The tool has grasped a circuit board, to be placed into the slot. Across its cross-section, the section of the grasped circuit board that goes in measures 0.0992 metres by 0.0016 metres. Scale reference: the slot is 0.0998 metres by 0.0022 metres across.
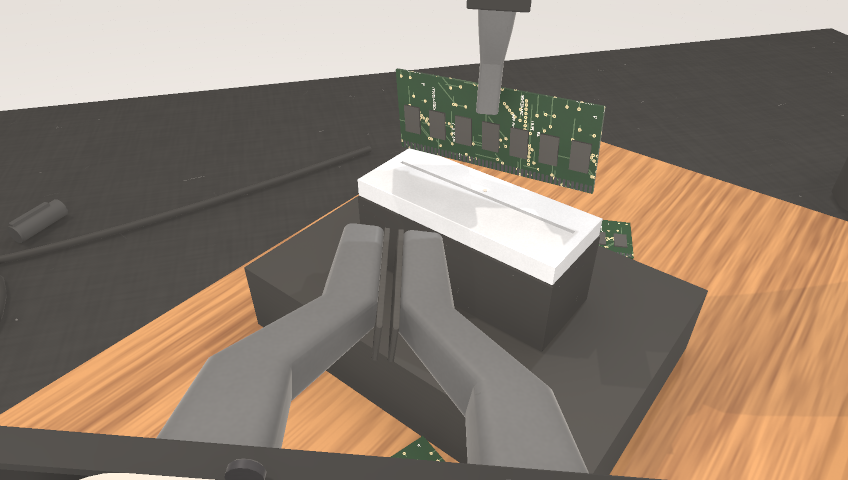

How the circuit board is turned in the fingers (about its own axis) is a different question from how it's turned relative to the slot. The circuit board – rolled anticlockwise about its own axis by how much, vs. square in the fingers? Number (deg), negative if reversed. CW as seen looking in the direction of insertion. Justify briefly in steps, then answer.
Across its bottom, its midline runs from (407, 147) to (587, 192)
Square in the fingers, that would run from (392, 166) to (592, 169)
So it's rolled about 25° clockwise
Answer: -25
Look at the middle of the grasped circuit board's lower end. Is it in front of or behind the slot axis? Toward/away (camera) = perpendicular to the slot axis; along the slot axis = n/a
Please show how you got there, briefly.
Bottom at (490, 167), slot at (480, 194)
Gap along the axis ≈ 12.8 mm
Pushed straight in, it lands at (488, 190)
Its miss has a component of 3.9 px away from the viewer
Scale that way ≈ 1.13 px/mm
Offset = 3.9 / 1.13 = 3.5 mm
Answer: Behind
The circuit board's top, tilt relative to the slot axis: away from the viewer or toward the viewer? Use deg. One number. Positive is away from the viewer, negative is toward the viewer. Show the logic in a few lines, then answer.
Bottom at (490, 167)
20 mm back along its center line: (491, 129)
If it were straight, that would be at (493, 129)
The difference has a component of 0.3 px away from the viewer
At about 1.02 px/mm, that's 0.3 / 1.02 = 0.3 mm
Its top leans asin(0.3 / 20) = 1° that way, so its bottom points toward the viewer
Answer: 1
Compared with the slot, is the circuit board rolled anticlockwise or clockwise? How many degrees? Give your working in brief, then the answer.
Across its bottom, its midline runs from (407, 147) to (587, 192)
Matched to the slot, that would run from (413, 142) to (581, 198)
So it's rolled about 7° anticlockwise
Answer: Anticlockwise, 7°
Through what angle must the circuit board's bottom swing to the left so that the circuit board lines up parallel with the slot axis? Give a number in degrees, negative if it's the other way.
3
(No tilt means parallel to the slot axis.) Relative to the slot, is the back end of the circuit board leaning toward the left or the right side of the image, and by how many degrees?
Toward the left side, 3 degrees
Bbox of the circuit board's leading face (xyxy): [406, 146, 587, 192]
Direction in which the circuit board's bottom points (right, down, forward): [0.05, 0.80, 0.60]
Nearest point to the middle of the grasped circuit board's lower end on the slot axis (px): (481, 171)
